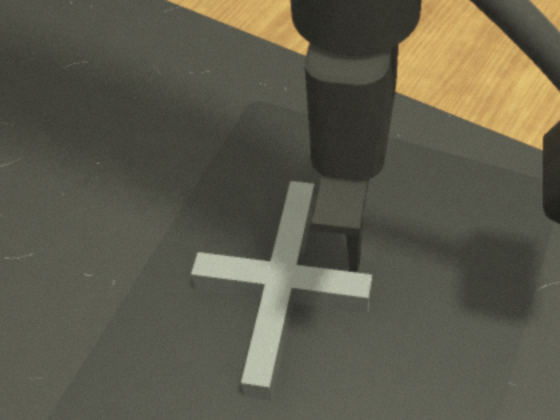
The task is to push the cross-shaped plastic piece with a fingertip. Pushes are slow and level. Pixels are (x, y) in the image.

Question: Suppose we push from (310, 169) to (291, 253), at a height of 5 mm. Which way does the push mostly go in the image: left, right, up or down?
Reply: down

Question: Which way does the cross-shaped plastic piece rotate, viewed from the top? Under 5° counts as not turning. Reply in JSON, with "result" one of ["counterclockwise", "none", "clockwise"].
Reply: {"result": "none"}
